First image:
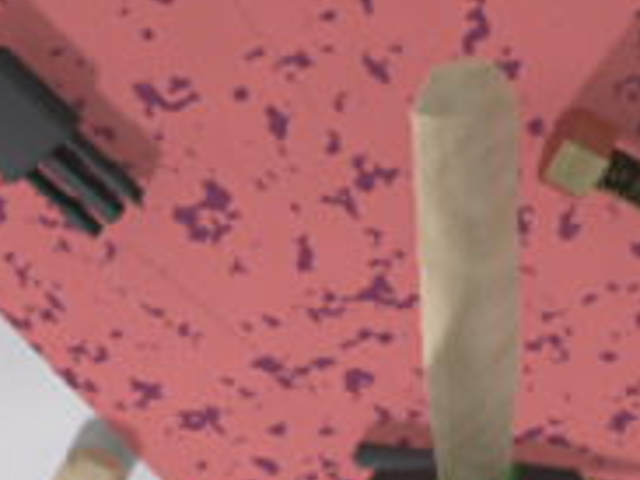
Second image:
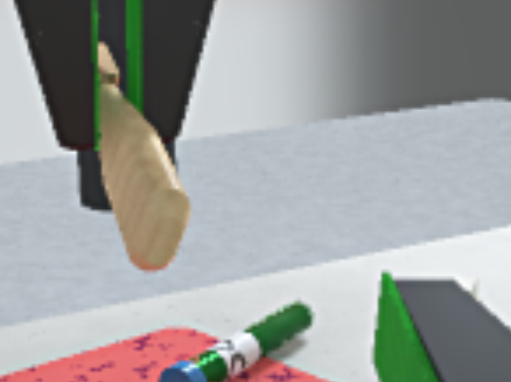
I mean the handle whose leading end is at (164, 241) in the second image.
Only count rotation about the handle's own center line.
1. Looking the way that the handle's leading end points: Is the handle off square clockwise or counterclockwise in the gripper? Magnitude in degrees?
Counterclockwise, 19°

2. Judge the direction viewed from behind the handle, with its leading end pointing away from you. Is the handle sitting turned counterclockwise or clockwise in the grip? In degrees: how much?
Counterclockwise, 19°
